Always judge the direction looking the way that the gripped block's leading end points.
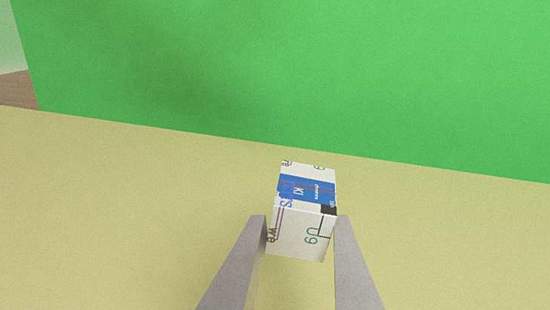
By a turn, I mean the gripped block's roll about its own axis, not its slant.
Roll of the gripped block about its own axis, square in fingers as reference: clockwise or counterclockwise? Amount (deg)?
13 degrees clockwise
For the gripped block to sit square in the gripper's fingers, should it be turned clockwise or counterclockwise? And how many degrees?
13 degrees counterclockwise
